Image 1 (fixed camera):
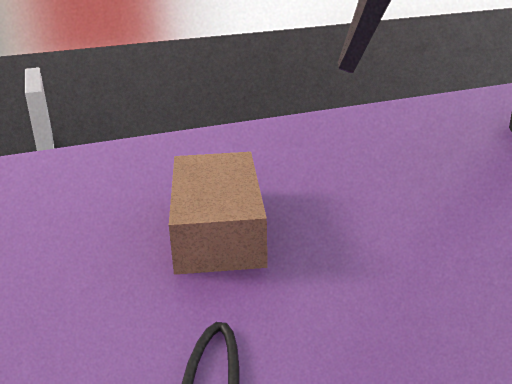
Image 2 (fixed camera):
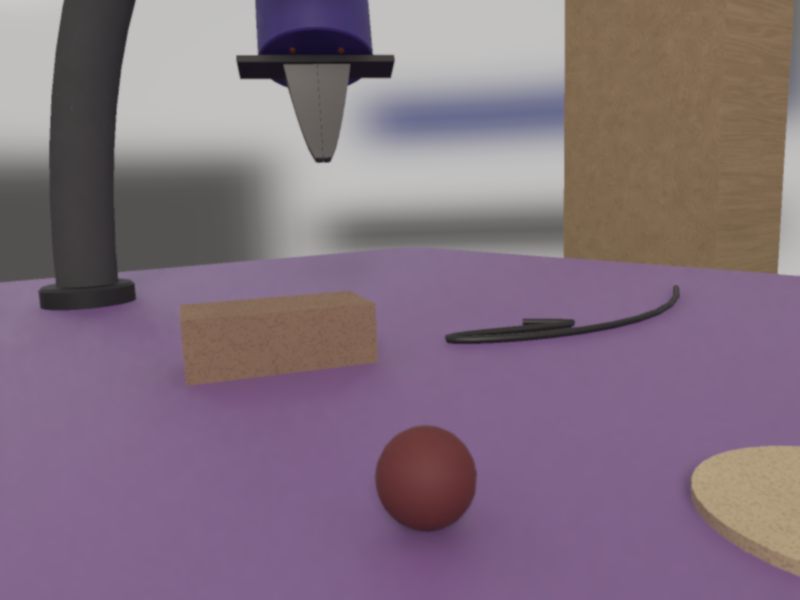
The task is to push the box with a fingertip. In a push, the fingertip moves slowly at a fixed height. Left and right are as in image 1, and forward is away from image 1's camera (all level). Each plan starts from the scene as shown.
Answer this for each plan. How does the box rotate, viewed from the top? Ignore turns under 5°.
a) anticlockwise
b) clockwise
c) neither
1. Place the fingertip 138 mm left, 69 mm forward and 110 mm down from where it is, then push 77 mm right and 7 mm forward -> b
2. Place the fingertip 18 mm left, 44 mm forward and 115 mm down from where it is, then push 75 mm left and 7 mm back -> b
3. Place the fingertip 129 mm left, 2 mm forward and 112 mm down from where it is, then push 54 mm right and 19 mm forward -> a
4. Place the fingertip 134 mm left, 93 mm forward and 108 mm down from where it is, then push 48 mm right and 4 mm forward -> b
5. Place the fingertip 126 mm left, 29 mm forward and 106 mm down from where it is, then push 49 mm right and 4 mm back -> a
